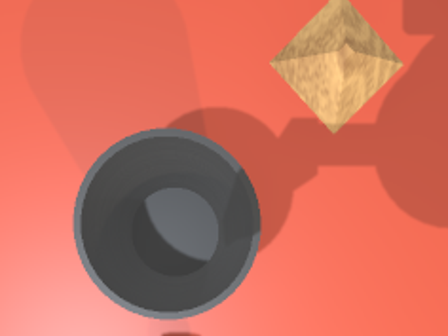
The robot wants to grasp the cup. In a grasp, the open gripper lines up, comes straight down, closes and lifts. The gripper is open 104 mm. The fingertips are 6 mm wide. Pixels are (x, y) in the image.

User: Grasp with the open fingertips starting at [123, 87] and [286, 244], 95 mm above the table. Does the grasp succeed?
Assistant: No
